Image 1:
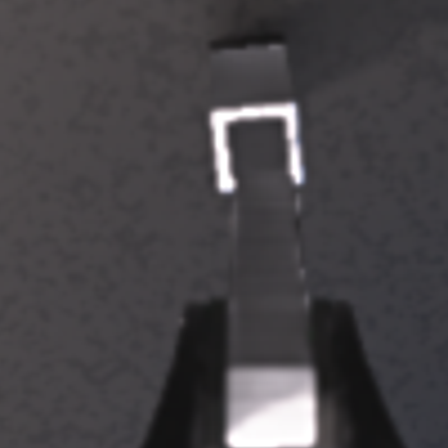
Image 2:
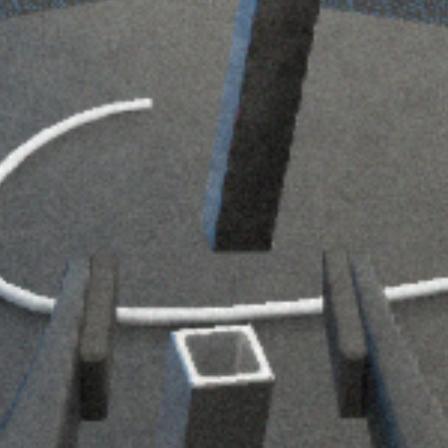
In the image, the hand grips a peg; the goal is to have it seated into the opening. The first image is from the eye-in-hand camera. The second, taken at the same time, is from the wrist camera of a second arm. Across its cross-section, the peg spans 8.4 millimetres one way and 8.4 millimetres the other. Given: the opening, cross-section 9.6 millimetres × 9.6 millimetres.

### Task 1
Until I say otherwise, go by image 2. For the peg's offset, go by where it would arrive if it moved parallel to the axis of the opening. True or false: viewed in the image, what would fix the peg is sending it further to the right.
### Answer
True
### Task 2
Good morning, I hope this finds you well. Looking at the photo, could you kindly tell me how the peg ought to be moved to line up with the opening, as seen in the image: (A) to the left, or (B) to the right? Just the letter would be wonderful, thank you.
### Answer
B
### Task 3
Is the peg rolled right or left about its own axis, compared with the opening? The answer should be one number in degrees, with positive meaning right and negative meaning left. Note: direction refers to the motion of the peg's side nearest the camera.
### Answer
-5
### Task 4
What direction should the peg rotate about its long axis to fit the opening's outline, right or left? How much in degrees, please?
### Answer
right, 5°
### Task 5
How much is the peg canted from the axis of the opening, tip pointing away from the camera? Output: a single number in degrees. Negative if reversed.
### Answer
-1
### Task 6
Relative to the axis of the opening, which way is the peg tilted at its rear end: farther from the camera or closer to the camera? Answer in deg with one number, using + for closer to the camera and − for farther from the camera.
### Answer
-1
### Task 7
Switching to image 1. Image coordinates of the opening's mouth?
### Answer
(257, 147)
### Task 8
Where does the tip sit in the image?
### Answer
(264, 201)
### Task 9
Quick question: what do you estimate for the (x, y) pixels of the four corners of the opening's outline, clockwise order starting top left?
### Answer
(221, 118), (287, 112), (293, 175), (228, 182)
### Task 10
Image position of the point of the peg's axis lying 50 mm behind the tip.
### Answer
(268, 340)
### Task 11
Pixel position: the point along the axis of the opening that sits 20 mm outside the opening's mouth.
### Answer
(262, 187)
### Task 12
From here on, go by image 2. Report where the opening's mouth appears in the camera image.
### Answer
(222, 353)
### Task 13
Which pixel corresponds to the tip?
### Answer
(236, 233)
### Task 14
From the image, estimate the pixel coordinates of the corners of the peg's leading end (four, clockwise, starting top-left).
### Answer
(200, 214), (259, 215), (272, 252), (211, 252)
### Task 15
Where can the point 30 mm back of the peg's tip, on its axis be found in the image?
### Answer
(271, 45)
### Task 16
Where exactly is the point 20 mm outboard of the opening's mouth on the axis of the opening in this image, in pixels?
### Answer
(240, 242)
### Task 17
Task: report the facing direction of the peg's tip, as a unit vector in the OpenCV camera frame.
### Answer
[-0.14, 0.78, 0.61]
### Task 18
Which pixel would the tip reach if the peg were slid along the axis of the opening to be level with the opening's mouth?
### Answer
(218, 345)
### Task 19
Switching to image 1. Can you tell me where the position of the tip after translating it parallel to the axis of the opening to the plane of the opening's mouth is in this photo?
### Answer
(259, 160)
